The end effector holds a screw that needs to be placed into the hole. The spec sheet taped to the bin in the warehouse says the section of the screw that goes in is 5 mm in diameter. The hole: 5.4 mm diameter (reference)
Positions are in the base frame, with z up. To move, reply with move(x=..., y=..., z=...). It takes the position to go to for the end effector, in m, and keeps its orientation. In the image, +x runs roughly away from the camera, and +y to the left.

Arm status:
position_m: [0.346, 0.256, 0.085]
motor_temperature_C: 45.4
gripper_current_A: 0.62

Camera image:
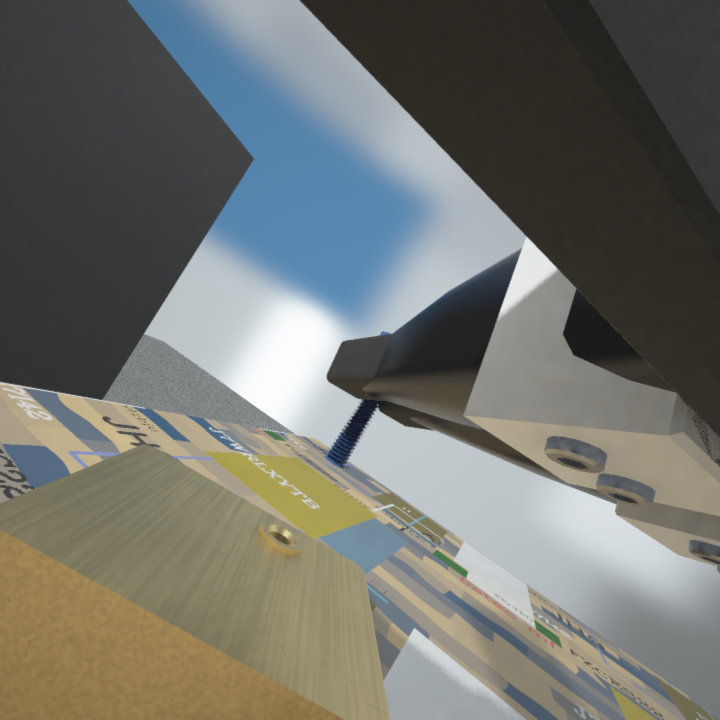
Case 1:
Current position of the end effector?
[0.346, 0.256, 0.085]
